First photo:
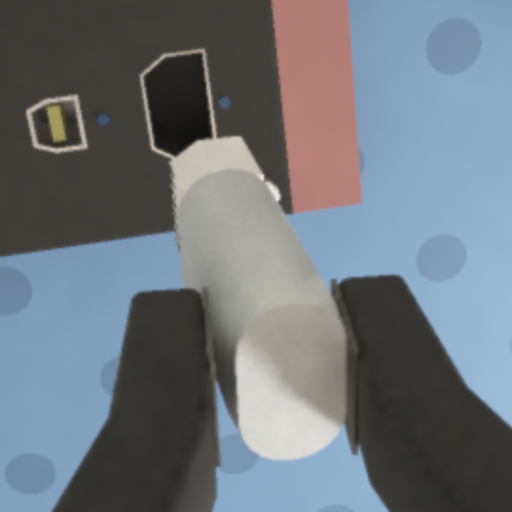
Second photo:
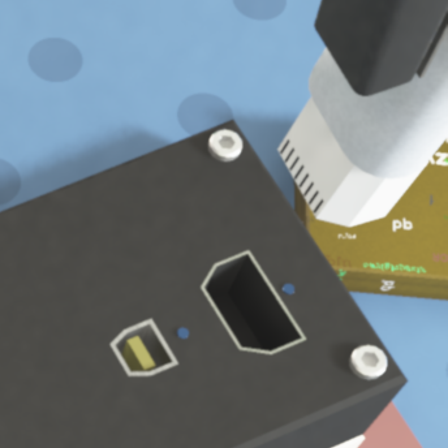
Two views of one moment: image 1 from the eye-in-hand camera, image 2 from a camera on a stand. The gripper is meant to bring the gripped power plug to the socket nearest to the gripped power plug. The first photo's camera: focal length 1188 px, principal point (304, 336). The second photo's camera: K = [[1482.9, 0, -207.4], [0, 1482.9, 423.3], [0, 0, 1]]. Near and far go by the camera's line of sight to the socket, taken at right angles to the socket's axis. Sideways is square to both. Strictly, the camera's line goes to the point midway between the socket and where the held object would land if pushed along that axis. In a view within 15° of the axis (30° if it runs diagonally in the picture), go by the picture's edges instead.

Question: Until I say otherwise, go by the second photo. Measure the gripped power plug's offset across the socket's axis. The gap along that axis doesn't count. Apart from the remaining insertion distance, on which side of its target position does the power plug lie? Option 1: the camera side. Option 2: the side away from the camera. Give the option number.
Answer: 2
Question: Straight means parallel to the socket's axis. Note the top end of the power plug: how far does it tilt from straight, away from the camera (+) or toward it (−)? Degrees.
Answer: 3°
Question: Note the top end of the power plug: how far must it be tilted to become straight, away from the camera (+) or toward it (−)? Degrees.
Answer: -3°
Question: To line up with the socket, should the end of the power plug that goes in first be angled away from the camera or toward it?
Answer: away
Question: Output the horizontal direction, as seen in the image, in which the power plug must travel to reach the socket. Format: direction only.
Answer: left
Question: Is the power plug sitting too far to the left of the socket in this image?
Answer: No
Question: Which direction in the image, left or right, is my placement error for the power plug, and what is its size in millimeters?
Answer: Right, 0.8 mm
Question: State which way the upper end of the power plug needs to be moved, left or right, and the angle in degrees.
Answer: Left, 4 degrees
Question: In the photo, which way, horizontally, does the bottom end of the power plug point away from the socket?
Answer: Left
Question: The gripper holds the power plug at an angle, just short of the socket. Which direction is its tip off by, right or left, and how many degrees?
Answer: Left, 4 degrees
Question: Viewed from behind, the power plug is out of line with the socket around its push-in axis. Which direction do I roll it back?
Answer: Counterclockwise
